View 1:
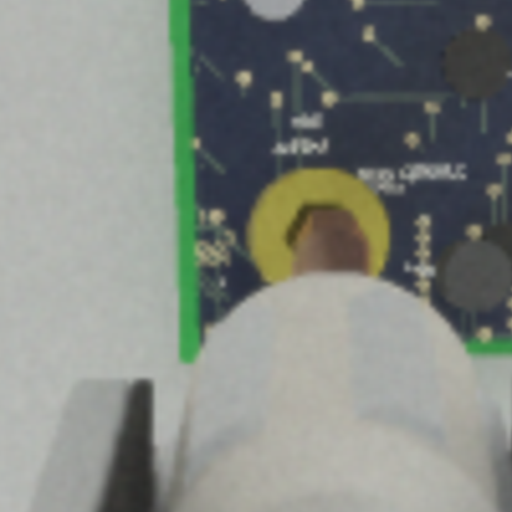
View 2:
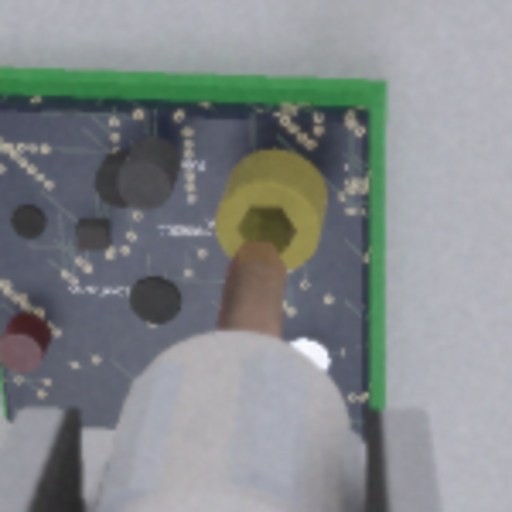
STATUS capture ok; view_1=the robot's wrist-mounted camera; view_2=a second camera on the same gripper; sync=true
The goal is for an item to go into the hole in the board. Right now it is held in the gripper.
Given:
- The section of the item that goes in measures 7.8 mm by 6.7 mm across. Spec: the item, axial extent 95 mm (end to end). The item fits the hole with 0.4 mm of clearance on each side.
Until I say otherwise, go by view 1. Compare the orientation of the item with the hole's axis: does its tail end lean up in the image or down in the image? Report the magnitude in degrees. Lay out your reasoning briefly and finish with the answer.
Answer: Tip at [331, 240]
50 mm back along its center line: [333, 393]
If it were straight, that would be at [398, 258]
The difference has a component of 135.5 px down in the image
At about 12.38 px/mm, that's 135.5 / 12.38 = 10.9 mm
Its tail end leans asin(10.9 / 50) = 13° that way, so its tip points up in the image
Answer: 13° down

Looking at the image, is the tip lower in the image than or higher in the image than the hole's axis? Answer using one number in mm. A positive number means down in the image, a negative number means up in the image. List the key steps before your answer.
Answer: Tip at [331, 240], hole at [322, 237]
Gap along the axis ≈ 9.7 mm
Pushed straight in, it lands at [322, 238]
Its miss has a component of 1.3 px down in the image
Scale that way ≈ 9.39 px/mm
Offset = 1.3 / 9.39 = 0.1 mm
Answer: 0.1

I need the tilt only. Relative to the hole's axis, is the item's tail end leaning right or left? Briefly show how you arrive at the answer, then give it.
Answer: Tip at [331, 240]
50 mm back along its center line: [333, 393]
If it were straight, that would be at [398, 258]
The difference has a component of 63.0 px left
At about 12.27 px/mm, that's 63.0 / 12.27 = 5.1 mm
Its tail end leans asin(5.1 / 50) = 6° that way, so its tip points right
Answer: Left
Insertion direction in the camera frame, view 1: [-0.12, -0.15, 0.98]
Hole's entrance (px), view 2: [267, 230]
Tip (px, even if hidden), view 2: [257, 265]
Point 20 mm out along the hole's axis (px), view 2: [245, 307]
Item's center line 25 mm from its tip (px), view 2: [248, 331]
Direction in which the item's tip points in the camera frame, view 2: [0.00, -0.28, 0.96]
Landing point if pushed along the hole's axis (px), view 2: [267, 229]

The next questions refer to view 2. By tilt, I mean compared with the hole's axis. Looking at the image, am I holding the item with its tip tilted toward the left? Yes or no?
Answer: Yes
